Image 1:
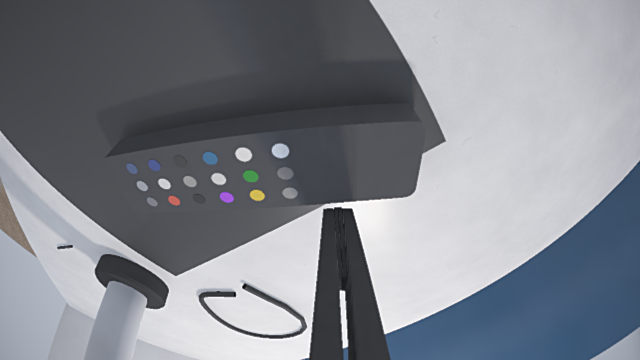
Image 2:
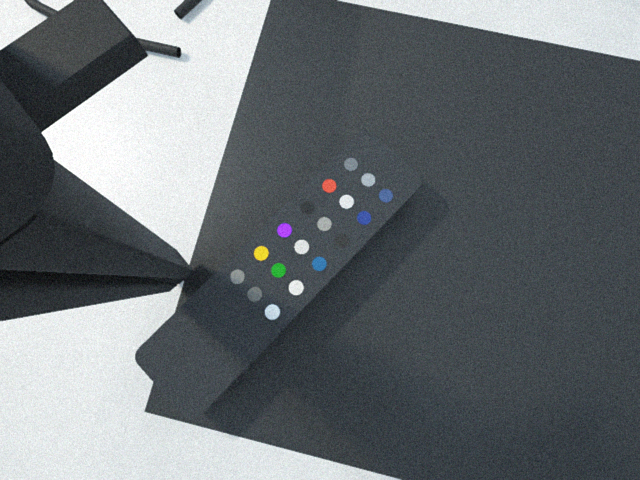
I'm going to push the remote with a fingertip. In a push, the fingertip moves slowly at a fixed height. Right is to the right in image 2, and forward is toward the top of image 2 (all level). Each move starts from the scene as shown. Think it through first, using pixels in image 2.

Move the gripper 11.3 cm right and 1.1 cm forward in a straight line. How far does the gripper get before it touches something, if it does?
Path of the gripper's tip: [173, 270] to [395, 249]
Height above the table: 0.9 cm to 0.9 cm
After 1.5 cm, a finger hits the remote at [220, 268].
Answer: About 1.5 cm

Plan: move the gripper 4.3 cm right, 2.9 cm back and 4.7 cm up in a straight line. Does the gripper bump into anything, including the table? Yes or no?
Path of the gripper's tip: [173, 270] to [234, 335]
Height above the table: 0.9 cm to 5.6 cm
Nothing is in the way.
Answer: No

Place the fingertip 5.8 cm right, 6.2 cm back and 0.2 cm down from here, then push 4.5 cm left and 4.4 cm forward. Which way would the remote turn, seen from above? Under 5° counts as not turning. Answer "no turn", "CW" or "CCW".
Center of mass: [286, 266]
Path: [287, 399] to [199, 307]
Looking along the push, its line passes 4.5 cm left of the center of mass.
Pushing on the left turns it clockwise.
Answer: CW

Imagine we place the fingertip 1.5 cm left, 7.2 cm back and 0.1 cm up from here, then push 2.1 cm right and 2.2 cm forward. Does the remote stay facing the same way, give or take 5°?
Center of mass: [286, 266]
Path: [130, 423] to [179, 374]
The line of the push goes through the center of mass.
That leaves almost no lever to turn it.
Answer: Yes

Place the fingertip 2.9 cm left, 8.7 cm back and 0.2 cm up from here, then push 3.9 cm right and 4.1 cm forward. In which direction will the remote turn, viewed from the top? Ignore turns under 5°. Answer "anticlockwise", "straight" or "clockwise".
Center of mass: [286, 266]
Path: [95, 460] to [186, 366]
The line of the push goes through the center of mass.
That leaves almost no lever to turn it.
Answer: straight

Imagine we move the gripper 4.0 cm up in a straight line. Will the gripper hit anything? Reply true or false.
Path of the gripper's tip: [173, 270] to [134, 260]
Height above the table: 0.9 cm to 4.9 cm
Nothing is in the way.
Answer: false

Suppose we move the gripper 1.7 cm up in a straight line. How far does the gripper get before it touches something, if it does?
Path of the gripper's tip: [173, 270] to [158, 266]
Height above the table: 0.9 cm to 2.6 cm
Nothing is in the way.
Answer: All the way

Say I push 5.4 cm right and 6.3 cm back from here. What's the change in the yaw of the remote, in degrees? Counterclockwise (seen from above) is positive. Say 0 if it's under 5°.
Center of mass: [286, 266]
Path: [173, 270] to [277, 402]
Looking along the push, its line passes 4.5 cm right of the center of mass.
Pushing on the right turns it counterclockwise.
Answer: 42
